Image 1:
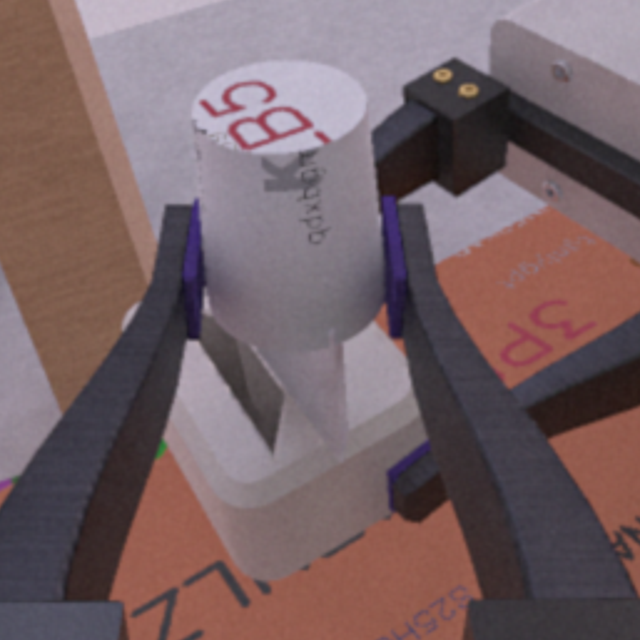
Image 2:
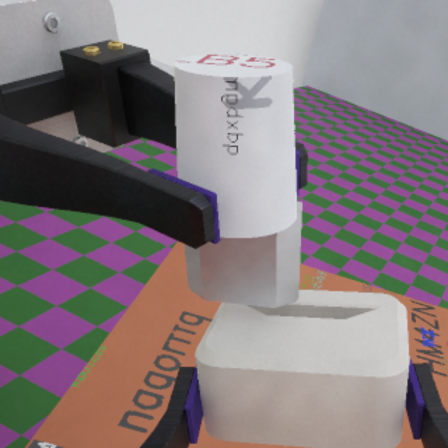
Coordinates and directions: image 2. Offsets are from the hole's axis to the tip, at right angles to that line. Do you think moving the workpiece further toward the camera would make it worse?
Yes
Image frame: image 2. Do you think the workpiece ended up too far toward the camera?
Yes
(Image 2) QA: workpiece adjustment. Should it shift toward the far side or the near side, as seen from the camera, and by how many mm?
Far side, 1 mm
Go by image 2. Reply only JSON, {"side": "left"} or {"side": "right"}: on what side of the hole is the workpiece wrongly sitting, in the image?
{"side": "left"}
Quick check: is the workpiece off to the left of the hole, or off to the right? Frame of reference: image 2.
It's off to the left.
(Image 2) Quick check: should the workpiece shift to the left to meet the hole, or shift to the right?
It should shift to the right.
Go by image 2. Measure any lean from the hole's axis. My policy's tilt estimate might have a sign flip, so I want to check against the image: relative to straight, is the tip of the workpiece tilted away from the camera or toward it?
The tip is tilted away from the camera.
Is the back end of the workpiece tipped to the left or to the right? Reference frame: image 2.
right
